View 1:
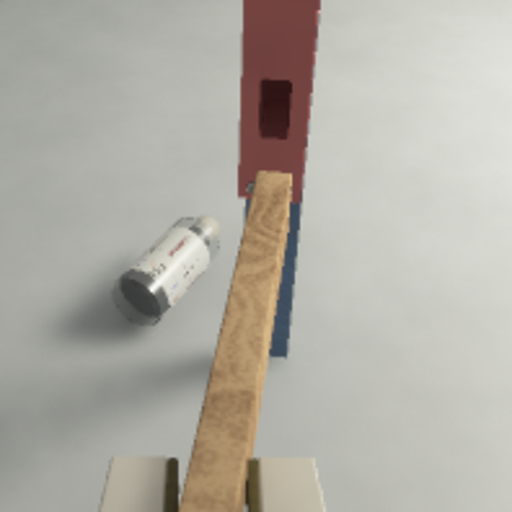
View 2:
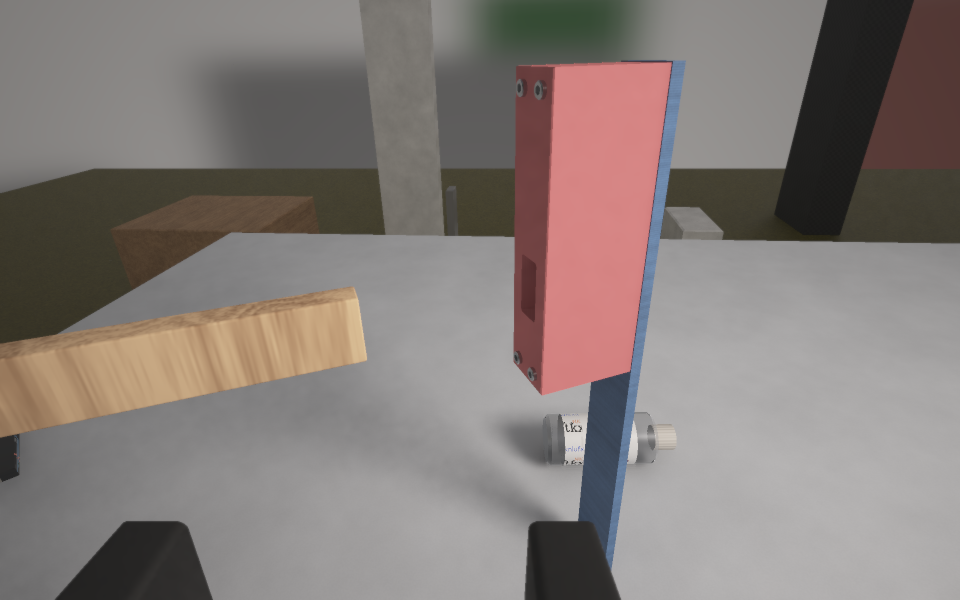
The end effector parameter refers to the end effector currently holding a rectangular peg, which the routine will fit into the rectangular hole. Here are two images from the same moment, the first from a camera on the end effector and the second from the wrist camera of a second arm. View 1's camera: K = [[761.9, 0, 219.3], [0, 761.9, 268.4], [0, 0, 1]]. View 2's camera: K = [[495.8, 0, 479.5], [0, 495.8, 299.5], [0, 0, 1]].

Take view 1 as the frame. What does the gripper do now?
Shift the rectangular peg 4 mm to the left and 2 mm further from the camera. Then push it straight in.
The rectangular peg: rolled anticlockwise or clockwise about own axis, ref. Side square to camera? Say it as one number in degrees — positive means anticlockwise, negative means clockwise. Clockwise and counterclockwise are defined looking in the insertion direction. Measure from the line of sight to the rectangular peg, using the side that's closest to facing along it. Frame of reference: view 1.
6
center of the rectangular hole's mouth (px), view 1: [274, 110]
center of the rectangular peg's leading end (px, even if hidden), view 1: [272, 203]
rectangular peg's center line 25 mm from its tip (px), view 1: [261, 261]
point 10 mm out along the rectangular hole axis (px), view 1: [271, 125]
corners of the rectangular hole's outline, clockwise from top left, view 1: [260, 78], [292, 81], [288, 139], [257, 137]
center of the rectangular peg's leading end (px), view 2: [360, 323]
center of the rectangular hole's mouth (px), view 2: [528, 288]
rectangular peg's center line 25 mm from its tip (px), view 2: [265, 341]
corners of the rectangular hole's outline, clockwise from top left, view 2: [521, 253], [536, 264], [534, 323], [521, 310]
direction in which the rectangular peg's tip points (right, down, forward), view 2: [0.94, -0.17, 0.30]
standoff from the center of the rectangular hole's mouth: 54 mm
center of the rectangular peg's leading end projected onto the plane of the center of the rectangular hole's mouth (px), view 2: [533, 289]
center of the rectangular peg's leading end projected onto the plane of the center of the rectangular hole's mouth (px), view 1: [286, 107]
